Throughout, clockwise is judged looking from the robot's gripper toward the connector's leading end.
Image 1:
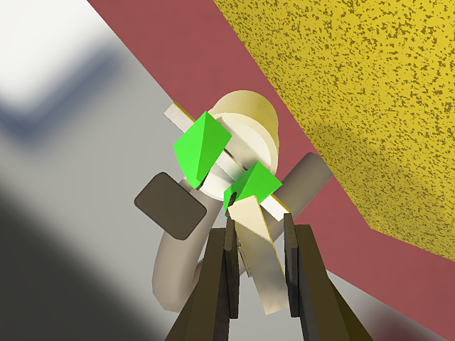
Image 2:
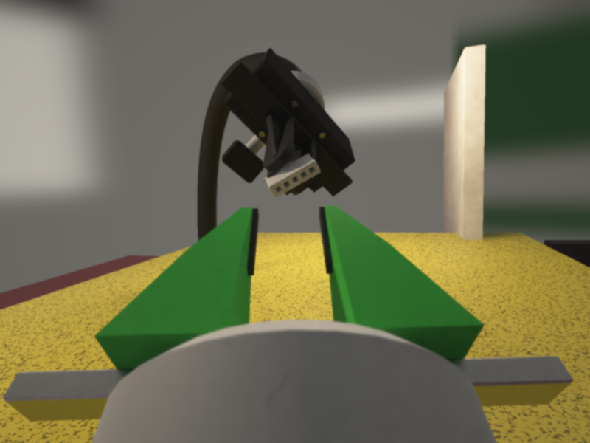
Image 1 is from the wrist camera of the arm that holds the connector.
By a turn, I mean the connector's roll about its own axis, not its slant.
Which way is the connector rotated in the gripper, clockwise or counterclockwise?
counterclockwise

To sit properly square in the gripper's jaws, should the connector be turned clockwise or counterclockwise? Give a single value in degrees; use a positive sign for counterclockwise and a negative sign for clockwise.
-16.7
